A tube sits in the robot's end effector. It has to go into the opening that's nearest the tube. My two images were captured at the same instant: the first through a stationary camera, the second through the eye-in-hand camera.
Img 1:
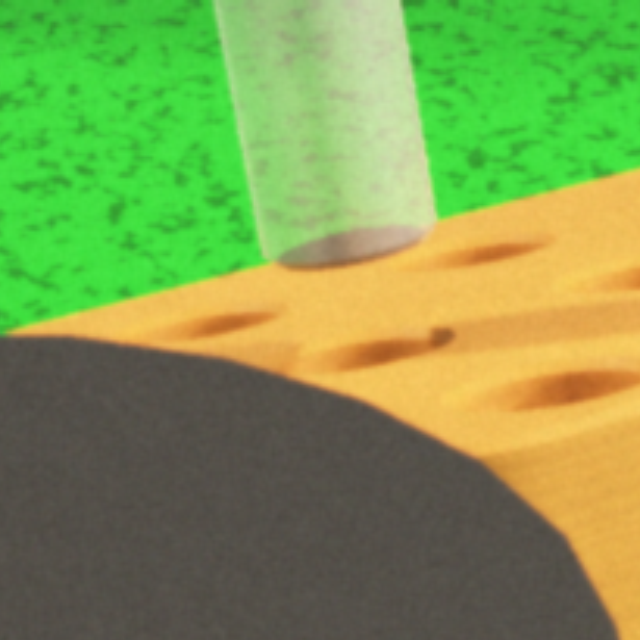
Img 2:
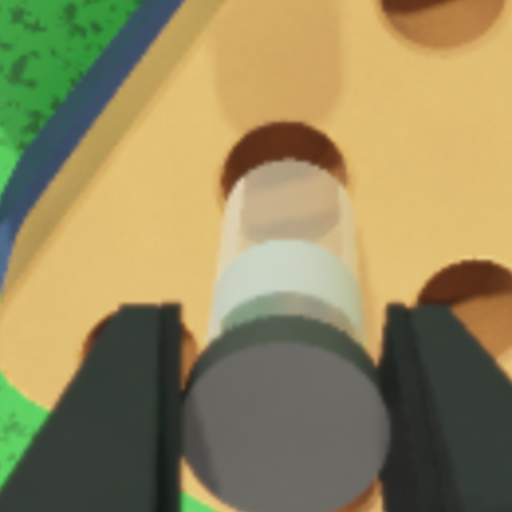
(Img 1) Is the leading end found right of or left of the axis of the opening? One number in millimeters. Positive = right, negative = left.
1

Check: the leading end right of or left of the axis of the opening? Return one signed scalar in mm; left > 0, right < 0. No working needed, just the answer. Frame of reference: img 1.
-1

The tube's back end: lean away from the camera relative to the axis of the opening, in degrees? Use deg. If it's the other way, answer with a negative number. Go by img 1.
-4

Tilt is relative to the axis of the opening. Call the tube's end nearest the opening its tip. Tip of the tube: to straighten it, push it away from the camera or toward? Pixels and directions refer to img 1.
Toward
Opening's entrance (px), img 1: (358, 350)
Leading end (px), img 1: (350, 247)
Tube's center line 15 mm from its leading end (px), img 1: (322, 89)
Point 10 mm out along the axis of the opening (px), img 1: (342, 246)
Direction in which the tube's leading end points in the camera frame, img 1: [0.20, 0.88, 0.43]
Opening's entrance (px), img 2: (285, 183)
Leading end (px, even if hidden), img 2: (289, 218)
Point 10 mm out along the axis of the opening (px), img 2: (290, 212)
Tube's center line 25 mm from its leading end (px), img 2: (287, 306)
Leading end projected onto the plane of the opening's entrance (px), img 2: (284, 189)
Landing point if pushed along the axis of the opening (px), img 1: (366, 349)
